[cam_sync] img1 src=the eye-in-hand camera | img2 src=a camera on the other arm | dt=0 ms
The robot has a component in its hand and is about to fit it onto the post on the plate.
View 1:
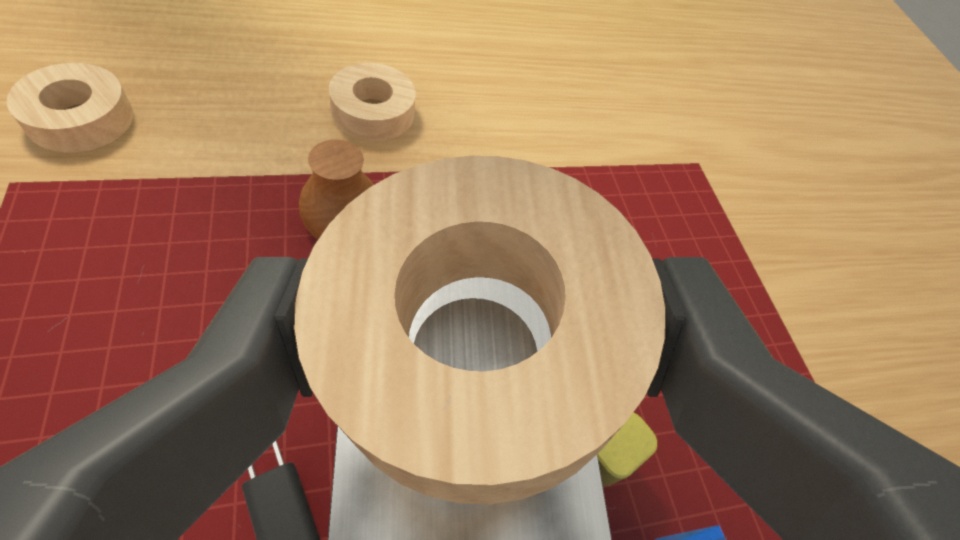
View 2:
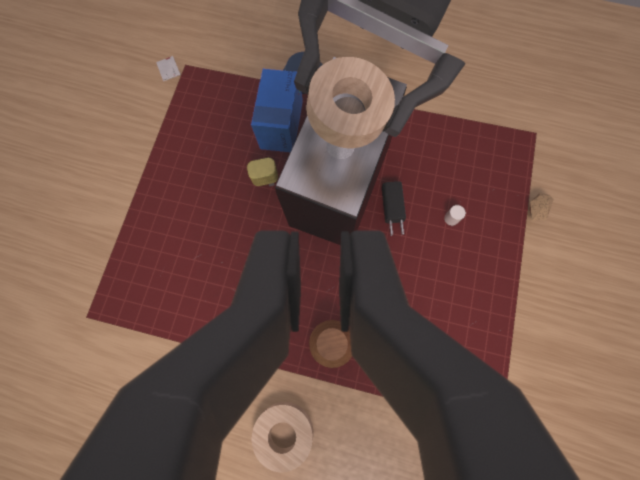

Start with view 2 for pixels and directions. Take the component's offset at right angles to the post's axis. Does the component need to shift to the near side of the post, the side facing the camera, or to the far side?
far
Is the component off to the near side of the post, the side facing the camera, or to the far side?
near
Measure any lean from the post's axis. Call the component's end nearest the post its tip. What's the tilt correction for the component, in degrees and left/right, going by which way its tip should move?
4° right
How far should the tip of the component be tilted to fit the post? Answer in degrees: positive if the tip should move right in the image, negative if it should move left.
+4°
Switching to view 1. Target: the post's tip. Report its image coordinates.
[475, 353]
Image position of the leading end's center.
[480, 338]
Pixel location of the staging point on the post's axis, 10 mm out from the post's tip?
[479, 332]
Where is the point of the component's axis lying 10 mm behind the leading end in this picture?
[480, 316]
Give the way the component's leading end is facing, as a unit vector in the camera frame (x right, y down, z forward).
[0.00, 0.52, 0.85]
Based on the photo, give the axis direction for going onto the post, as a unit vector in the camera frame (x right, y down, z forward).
[-0.07, 0.53, 0.85]
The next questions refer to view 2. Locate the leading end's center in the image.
[347, 110]
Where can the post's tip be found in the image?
[348, 111]
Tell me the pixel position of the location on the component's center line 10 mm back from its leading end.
[349, 103]
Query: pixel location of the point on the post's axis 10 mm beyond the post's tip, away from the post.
[349, 104]
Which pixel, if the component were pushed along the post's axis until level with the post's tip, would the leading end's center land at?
[346, 113]
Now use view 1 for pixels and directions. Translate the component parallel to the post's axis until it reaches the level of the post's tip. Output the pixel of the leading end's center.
[478, 346]
